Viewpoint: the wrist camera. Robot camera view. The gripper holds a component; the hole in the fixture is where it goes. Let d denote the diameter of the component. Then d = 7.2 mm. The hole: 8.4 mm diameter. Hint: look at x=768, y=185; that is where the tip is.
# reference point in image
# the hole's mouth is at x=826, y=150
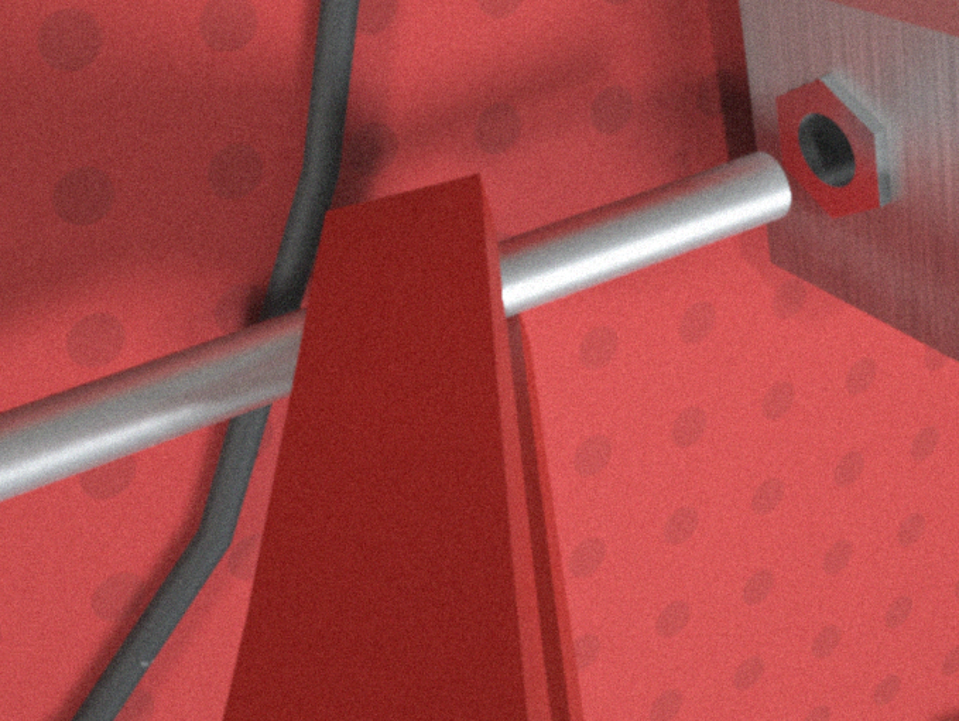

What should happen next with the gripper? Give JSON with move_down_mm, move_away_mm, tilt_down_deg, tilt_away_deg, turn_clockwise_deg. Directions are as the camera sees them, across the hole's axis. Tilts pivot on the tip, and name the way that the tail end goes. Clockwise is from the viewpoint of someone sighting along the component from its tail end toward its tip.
{"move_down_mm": -0.5, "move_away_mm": -0.7, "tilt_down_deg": 6, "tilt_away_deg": -1, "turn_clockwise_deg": 0}
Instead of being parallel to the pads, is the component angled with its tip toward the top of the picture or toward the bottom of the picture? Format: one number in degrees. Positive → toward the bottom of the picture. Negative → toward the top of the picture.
7
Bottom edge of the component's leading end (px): x=781, y=217
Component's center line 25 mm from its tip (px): x=555, y=260
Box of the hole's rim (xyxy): [798, 113, 855, 187]
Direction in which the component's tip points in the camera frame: [0.90, -0.29, 0.31]
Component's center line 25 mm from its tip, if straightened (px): x=569, y=284
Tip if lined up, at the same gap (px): x=769, y=178
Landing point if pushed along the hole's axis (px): x=825, y=156
